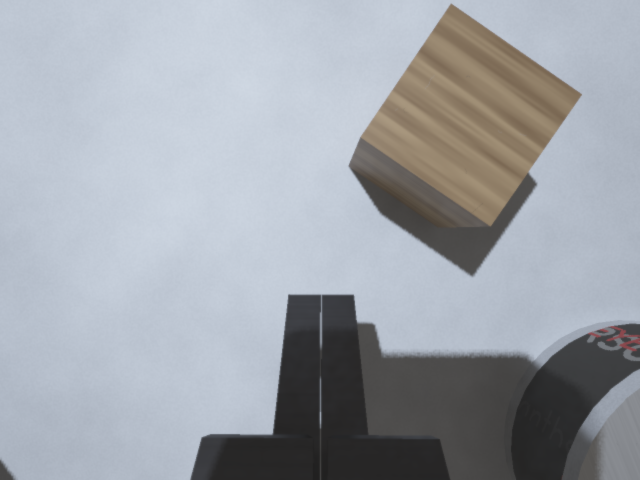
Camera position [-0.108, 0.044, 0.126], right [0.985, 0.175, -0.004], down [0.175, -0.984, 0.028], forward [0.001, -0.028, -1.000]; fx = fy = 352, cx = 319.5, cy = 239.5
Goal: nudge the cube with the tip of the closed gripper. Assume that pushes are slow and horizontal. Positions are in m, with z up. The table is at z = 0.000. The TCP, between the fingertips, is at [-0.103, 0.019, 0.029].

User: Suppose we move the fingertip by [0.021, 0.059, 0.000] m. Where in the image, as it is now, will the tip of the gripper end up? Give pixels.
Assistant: [435, 123]

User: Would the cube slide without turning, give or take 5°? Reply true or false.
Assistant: false

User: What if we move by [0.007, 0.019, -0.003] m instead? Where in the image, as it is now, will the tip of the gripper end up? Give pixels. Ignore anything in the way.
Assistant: [355, 257]

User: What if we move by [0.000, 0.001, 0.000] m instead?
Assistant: [321, 317]

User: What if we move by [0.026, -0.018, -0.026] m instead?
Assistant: [383, 365]

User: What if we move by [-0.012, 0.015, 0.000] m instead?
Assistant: [289, 259]
